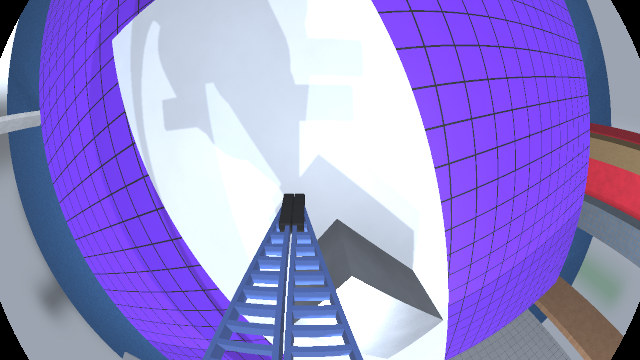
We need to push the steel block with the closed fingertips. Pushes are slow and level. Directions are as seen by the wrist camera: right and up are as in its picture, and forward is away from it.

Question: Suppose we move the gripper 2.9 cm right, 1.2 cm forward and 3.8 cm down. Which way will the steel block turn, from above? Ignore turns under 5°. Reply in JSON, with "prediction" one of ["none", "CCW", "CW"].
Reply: {"prediction": "none"}

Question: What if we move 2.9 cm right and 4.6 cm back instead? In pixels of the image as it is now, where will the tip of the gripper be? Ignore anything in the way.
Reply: (345, 207)

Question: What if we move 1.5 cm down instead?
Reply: (294, 220)
